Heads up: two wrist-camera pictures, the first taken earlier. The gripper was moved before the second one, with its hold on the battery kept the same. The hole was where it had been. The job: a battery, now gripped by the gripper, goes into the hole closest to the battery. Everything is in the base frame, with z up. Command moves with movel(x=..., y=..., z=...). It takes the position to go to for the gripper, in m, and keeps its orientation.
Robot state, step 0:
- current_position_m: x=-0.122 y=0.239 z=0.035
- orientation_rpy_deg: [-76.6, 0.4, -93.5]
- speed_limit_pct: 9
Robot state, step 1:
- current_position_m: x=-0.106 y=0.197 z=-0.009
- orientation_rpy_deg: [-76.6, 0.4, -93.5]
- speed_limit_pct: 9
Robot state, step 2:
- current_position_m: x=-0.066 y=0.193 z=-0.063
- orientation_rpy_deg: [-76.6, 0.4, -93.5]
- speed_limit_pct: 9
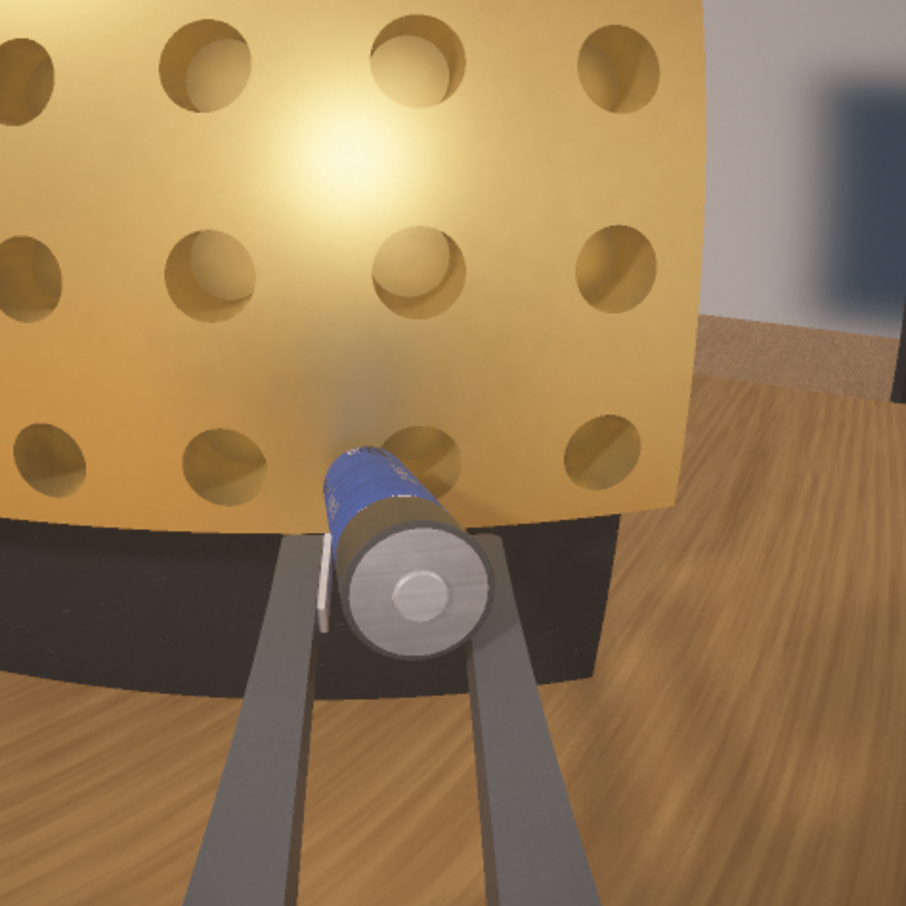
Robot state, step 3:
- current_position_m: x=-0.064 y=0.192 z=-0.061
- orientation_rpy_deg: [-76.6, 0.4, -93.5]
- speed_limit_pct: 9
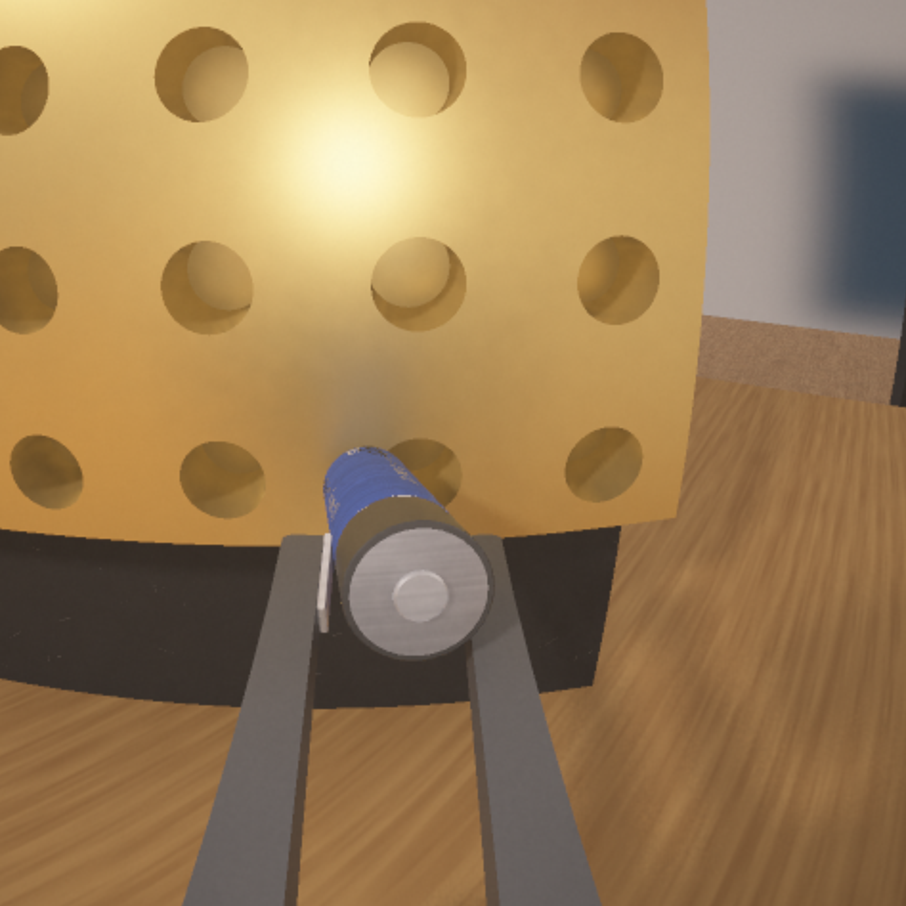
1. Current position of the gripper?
x=-0.064 y=0.192 z=-0.061
